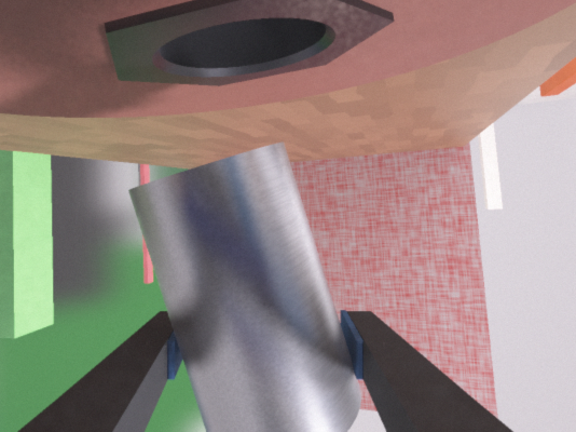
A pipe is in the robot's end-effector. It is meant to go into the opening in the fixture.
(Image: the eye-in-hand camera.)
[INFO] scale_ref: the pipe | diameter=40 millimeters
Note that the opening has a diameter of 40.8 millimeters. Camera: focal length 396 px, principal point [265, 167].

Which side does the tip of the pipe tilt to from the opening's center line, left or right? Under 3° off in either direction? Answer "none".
left
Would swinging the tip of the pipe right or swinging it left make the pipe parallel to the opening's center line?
right
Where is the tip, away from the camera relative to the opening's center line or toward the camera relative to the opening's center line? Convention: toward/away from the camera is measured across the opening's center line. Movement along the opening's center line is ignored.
away
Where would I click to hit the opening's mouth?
[245, 53]
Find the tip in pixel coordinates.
[208, 165]
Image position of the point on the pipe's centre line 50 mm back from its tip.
[267, 352]
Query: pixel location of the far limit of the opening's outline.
[243, 72]
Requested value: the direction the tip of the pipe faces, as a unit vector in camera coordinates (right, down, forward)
[-0.30, -0.95, -0.02]
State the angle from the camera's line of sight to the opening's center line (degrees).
74°
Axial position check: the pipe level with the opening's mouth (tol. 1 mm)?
no
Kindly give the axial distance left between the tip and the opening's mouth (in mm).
26.2 mm
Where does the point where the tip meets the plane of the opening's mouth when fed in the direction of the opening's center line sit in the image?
[192, 63]
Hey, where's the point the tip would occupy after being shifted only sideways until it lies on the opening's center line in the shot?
[260, 157]
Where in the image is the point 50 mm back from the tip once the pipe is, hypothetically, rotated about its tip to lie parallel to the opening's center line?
[237, 360]
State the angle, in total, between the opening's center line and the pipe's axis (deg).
9°
